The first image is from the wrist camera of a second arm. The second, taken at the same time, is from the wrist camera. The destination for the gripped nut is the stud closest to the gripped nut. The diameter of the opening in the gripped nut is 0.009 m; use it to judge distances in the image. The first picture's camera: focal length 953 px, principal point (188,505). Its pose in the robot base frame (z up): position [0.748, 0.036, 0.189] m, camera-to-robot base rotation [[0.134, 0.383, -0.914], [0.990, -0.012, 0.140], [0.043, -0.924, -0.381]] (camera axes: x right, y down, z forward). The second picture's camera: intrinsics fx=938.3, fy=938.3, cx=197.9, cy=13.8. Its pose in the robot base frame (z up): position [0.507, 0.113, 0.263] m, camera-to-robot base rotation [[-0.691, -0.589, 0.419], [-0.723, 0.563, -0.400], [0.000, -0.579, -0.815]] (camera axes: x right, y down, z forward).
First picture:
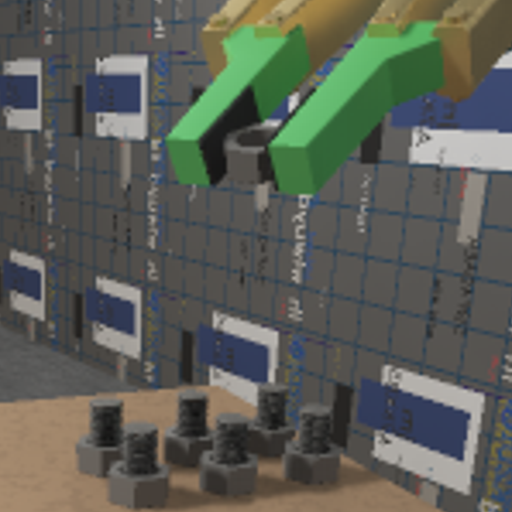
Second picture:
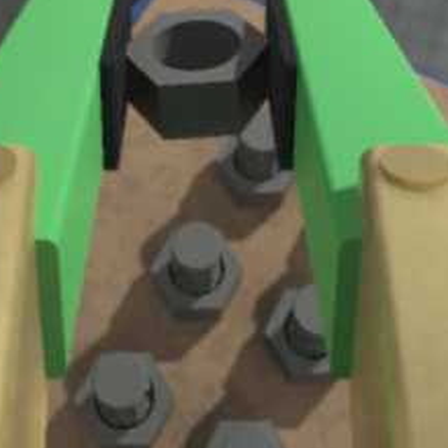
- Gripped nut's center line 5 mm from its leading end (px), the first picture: (257,146)
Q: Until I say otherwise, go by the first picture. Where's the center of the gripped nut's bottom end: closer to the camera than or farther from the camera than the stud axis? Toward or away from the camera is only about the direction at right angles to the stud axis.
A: Farther
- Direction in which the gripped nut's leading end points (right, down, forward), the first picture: [0.13, 0.72, 0.68]
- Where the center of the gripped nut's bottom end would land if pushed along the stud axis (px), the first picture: (243,412)
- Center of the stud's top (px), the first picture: (232,417)
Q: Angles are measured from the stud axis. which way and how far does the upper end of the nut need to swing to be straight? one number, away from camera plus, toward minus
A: +21°
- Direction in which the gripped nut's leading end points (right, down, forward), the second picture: [0.07, 0.85, 0.53]
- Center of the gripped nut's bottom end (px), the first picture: (259,170)
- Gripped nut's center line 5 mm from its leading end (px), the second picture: (197,59)
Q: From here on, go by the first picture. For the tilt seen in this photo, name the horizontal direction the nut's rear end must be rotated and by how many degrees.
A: Right, 8°
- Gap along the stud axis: 53 mm
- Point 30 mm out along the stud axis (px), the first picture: (240,283)
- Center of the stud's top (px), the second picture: (196,245)
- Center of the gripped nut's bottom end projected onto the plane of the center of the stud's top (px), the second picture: (199,279)
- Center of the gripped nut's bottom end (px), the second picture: (200,99)
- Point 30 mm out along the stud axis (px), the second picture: (196,154)
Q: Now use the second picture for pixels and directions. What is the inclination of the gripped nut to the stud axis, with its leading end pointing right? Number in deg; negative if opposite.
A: 4
